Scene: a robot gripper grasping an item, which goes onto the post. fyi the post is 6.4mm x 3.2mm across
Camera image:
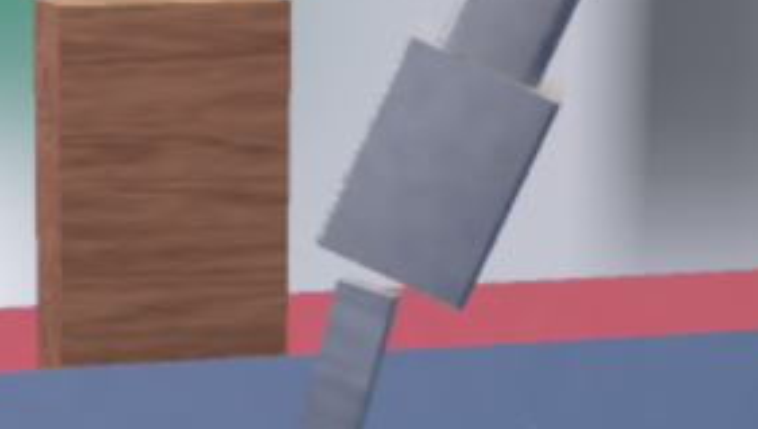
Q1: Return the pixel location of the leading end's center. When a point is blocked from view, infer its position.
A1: (393, 264)
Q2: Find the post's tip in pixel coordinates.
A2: (369, 286)
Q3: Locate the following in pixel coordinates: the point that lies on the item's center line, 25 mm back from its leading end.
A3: (493, 52)
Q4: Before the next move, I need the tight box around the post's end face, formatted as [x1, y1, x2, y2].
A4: [337, 274, 401, 298]
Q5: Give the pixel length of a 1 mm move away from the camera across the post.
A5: 2.3
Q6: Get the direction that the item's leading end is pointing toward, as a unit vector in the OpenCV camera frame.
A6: [-0.39, 0.85, 0.34]
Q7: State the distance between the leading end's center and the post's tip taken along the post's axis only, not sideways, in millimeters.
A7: 3.1 mm
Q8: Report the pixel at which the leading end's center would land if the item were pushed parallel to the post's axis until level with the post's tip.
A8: (386, 291)
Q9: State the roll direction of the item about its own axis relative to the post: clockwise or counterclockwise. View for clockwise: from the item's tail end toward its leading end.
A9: Counterclockwise
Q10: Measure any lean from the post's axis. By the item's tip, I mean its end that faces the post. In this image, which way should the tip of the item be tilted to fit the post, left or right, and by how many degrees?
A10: Right, 9 degrees
